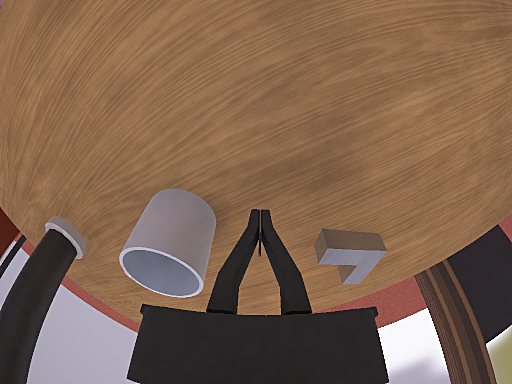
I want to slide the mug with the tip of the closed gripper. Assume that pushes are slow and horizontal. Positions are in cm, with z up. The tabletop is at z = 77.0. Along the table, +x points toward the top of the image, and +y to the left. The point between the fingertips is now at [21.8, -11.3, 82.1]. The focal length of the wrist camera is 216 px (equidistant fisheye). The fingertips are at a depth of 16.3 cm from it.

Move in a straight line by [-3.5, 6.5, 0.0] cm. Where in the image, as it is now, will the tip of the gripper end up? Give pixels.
[188, 244]

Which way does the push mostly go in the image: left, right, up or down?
left

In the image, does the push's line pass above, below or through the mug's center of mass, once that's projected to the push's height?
Through it

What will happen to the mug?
It slides along with almost no turn.
